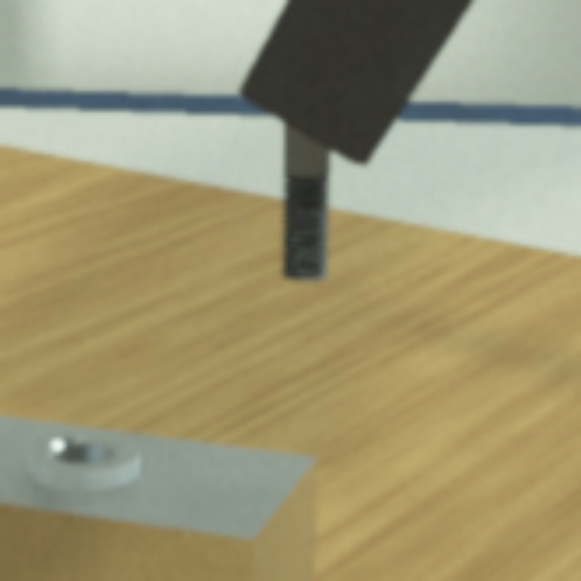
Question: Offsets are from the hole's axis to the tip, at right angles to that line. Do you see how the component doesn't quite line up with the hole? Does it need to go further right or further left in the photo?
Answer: It needs to go further left.
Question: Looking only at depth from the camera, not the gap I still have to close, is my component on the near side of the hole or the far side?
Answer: It's on the far side.
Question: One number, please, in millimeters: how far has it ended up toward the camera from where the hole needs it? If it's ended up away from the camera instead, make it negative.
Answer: -8.5 mm
